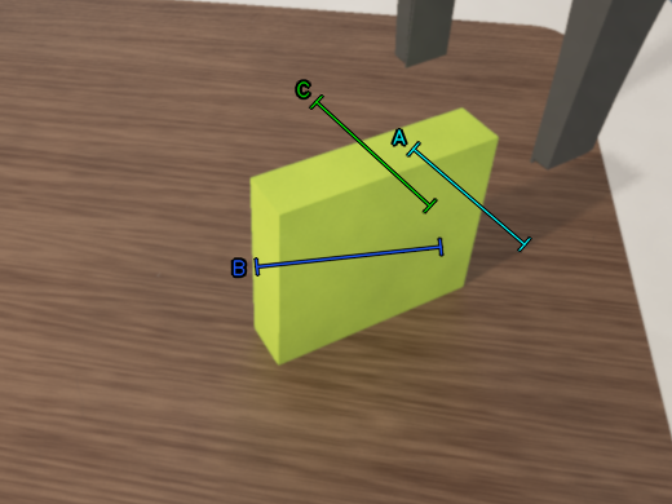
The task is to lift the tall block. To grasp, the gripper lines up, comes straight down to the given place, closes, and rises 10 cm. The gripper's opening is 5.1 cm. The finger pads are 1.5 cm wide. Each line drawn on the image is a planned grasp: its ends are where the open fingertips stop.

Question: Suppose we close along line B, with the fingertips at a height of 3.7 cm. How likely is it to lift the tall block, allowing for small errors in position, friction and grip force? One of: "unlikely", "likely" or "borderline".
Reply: unlikely
